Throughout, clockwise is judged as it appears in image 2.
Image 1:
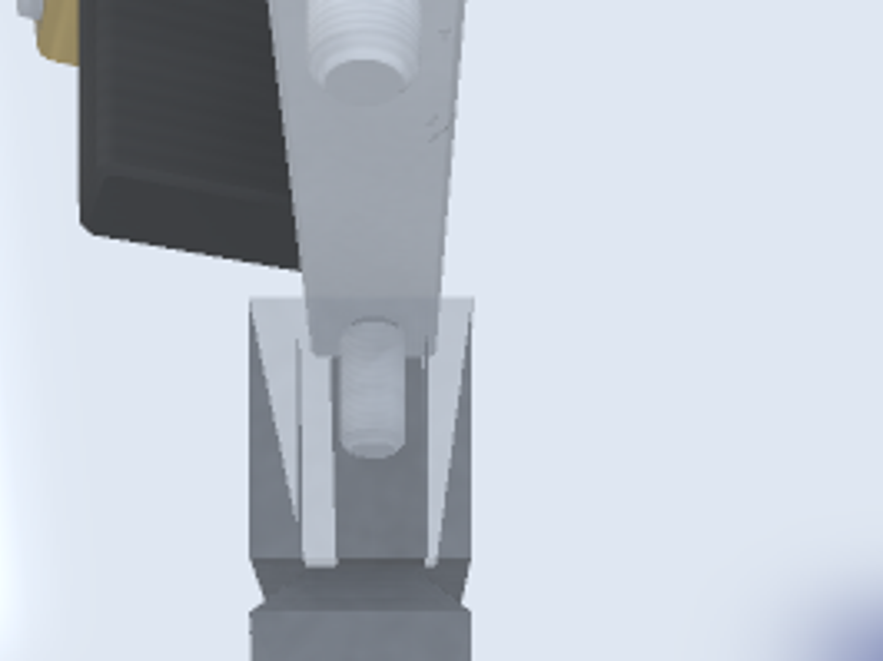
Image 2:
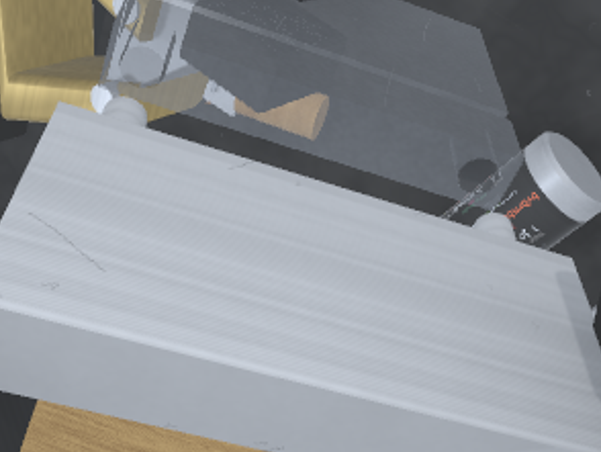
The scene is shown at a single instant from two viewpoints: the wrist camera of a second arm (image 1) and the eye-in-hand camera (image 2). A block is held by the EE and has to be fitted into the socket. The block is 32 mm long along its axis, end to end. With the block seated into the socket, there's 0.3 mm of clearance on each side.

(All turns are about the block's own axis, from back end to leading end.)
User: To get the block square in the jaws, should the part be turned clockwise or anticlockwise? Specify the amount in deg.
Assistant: anticlockwise, 21°

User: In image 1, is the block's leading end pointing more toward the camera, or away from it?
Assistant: toward
